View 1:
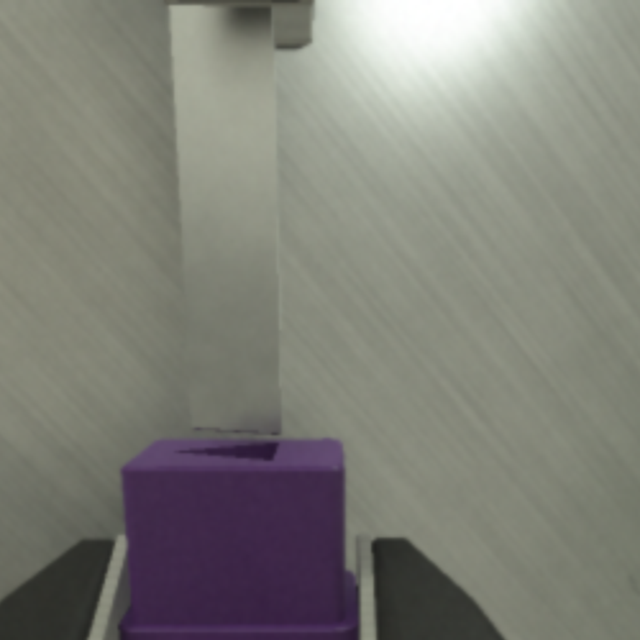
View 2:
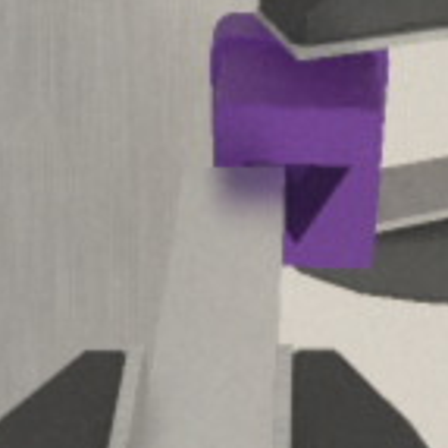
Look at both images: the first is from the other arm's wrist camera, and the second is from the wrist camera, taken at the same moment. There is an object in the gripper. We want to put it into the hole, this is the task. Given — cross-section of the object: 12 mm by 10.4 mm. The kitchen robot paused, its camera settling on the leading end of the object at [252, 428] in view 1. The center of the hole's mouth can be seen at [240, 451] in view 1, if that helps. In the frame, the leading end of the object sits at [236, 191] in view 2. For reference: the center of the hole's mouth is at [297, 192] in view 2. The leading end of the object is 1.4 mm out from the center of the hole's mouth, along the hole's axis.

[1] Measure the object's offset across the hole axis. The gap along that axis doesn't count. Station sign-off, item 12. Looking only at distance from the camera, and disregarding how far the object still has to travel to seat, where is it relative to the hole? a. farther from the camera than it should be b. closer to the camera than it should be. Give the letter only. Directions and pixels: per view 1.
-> a
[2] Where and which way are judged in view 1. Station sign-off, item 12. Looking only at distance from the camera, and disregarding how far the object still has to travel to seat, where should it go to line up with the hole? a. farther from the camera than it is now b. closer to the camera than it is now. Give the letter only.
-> b
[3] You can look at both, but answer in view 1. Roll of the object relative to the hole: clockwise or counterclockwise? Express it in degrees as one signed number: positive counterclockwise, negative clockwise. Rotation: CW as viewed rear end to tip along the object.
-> +2
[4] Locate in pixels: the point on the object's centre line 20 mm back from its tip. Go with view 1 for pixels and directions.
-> [246, 241]
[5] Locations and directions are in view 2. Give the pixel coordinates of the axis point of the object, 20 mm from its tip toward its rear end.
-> [227, 284]
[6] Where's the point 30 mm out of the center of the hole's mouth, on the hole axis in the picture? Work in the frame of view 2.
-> [294, 339]
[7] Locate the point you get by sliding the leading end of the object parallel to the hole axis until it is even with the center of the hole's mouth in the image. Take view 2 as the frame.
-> [237, 185]
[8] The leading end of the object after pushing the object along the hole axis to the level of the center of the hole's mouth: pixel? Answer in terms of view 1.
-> [252, 441]
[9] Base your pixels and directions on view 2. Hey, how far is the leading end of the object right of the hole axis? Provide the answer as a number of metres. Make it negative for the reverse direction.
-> -0.0074
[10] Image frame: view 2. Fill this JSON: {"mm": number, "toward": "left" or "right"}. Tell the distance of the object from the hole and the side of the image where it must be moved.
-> {"mm": 7.4, "toward": "right"}
